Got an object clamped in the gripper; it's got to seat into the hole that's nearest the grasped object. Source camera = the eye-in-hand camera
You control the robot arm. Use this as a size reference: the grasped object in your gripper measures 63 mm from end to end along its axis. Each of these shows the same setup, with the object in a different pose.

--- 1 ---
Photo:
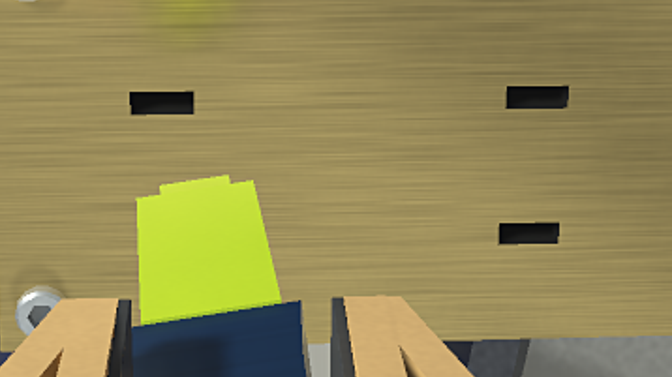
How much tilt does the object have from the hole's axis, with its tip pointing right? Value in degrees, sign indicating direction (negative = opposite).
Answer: -2.0
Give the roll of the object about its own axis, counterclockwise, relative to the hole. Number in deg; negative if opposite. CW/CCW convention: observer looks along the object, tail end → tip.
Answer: +7.5
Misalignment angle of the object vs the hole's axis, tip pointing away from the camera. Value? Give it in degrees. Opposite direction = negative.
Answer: +0.6
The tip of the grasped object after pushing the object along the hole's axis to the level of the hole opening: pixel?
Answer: (192, 102)
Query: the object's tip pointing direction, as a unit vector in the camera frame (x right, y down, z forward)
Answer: [-0.09, -0.32, 0.94]

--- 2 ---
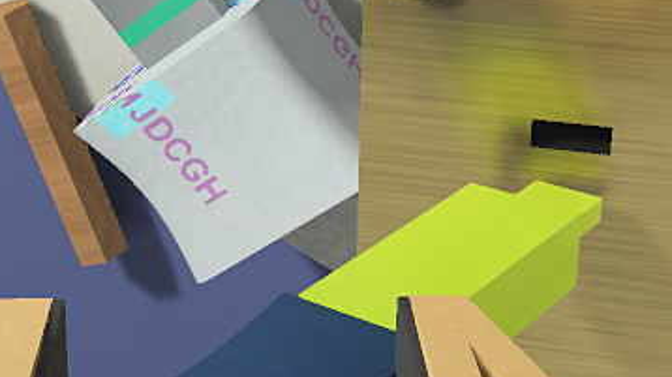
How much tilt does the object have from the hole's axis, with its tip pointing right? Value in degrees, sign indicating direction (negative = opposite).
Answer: +19.3
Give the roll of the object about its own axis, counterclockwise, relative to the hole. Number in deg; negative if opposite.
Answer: 0.0
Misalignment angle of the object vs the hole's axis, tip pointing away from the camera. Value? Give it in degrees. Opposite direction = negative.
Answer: -6.1
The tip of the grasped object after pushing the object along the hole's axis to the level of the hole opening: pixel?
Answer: (570, 194)
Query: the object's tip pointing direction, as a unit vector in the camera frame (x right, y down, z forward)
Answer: [0.61, -0.30, 0.73]

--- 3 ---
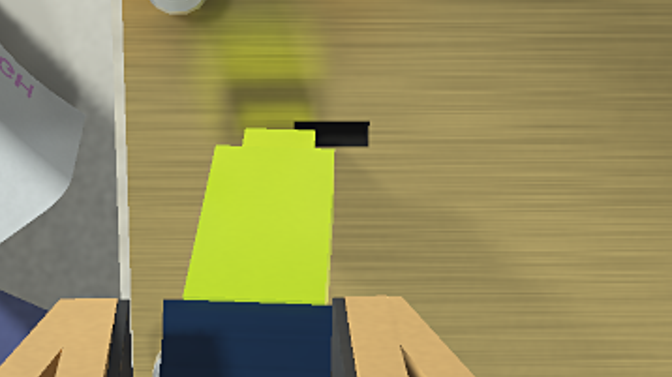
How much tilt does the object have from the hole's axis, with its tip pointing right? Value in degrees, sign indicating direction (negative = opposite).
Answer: +4.7
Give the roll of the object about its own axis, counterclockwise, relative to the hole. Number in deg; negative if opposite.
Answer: 0.0
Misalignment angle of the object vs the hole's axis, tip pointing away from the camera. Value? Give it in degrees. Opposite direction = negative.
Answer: -4.5
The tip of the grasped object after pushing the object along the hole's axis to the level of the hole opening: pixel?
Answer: (280, 137)
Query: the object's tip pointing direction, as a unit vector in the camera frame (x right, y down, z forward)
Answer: [0.07, -0.43, 0.90]

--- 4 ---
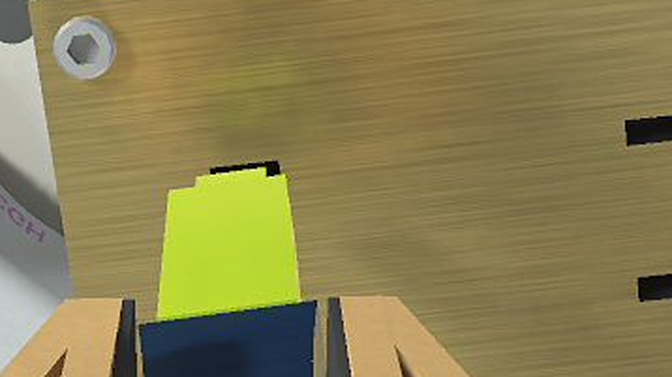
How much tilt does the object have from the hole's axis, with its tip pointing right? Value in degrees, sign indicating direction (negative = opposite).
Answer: -3.0
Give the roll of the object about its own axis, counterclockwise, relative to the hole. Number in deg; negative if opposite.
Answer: +0.7
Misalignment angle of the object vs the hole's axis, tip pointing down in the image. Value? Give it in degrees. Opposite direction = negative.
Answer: -7.3
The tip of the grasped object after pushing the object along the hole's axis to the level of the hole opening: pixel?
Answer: (237, 155)
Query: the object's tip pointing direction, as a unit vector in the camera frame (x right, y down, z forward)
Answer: [-0.02, -0.33, 0.94]
